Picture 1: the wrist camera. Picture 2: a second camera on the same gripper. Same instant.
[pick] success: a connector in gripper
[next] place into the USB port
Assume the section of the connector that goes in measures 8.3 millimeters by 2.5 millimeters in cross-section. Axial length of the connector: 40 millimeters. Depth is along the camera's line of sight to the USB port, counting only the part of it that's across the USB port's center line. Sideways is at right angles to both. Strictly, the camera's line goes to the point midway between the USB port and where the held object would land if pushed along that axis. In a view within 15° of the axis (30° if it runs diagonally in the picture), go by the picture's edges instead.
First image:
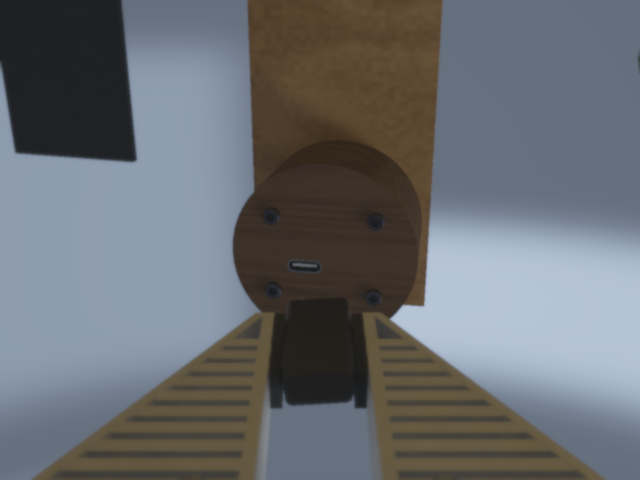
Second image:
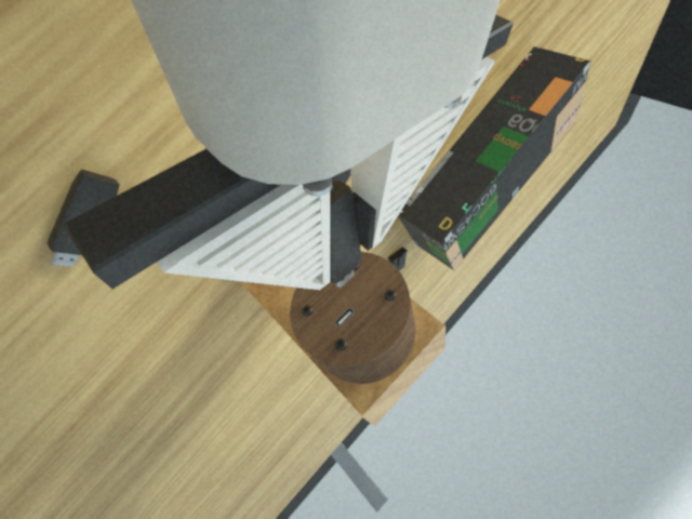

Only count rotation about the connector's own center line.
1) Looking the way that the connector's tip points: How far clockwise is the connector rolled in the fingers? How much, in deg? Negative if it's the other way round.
-4
